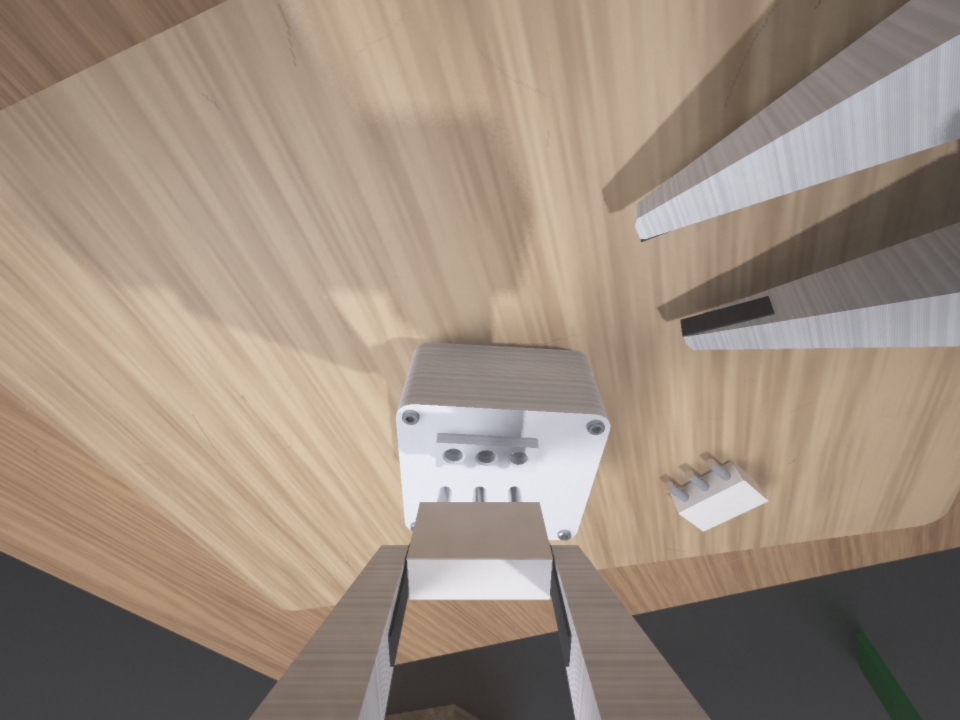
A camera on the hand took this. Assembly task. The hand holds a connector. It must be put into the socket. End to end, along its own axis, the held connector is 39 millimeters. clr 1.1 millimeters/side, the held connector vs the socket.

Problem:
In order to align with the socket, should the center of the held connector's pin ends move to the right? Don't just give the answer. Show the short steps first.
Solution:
Leading end at [479, 492], socket at [486, 458]
Gap along the axis ≈ 12.1 mm
Pushed straight in, it lands at [480, 464]
Its miss has a component of 5.7 px to the left
Scale that way ≈ 2.71 px/mm
Offset = 5.7 / 2.71 = 2.1 mm
Answer: yes
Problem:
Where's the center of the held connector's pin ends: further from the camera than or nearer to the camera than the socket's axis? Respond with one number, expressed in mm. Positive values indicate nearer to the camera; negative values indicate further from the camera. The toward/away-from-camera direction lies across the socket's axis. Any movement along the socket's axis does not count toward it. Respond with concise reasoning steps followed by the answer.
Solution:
Leading end at [479, 492], socket at [486, 458]
Gap along the axis ≈ 12.1 mm
Pushed straight in, it lands at [480, 464]
Its miss has a component of 6.9 px further from the camera
Scale that way ≈ 1.84 px/mm
Offset = 6.9 / 1.84 = 3.8 mm
Answer: -3.8
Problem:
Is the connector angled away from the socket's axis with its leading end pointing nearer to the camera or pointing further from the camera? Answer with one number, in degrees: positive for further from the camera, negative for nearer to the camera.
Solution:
+19
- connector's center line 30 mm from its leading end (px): [479, 555]
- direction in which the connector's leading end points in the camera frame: [0.00, -0.27, 0.96]
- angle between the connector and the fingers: 0°
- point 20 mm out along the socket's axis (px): [485, 505]
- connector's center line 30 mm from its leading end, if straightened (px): [477, 579]
